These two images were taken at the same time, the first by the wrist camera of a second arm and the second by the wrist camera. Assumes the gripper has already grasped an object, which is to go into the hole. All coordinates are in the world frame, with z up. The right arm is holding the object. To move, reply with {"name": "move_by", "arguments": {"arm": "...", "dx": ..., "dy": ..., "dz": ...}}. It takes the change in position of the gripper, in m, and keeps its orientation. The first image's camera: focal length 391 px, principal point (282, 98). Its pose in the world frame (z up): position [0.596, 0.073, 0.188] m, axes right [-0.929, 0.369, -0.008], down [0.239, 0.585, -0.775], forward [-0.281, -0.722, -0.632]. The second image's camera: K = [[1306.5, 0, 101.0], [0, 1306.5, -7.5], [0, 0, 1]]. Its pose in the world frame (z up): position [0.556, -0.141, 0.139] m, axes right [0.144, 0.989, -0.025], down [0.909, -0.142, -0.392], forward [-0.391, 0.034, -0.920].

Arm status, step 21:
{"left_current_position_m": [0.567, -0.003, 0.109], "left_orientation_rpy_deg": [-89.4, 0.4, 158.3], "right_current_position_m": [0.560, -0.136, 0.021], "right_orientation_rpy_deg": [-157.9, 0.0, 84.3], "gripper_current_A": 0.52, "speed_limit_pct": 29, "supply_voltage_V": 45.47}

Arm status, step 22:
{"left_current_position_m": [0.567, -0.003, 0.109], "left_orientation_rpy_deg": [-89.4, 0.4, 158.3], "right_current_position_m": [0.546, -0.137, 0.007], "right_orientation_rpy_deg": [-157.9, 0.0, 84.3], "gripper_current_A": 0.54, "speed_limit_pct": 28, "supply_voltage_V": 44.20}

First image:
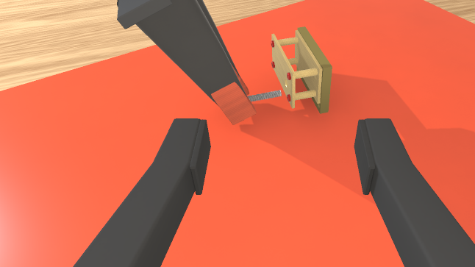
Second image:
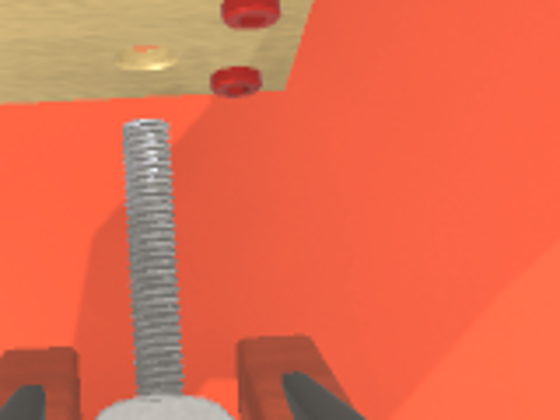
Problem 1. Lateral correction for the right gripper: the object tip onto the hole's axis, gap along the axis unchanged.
{"name": "move_by", "arguments": {"arm": "right", "dx": 0.000, "dy": 0.000, "dz": 0.008}}

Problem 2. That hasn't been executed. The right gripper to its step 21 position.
{"name": "move_by", "arguments": {"arm": "right", "dx": 0.014, "dy": 0.001, "dz": 0.014}}

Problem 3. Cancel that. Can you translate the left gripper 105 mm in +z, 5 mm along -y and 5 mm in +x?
{"name": "move_by", "arguments": {"arm": "left", "dx": 0.005, "dy": -0.005, "dz": 0.105}}
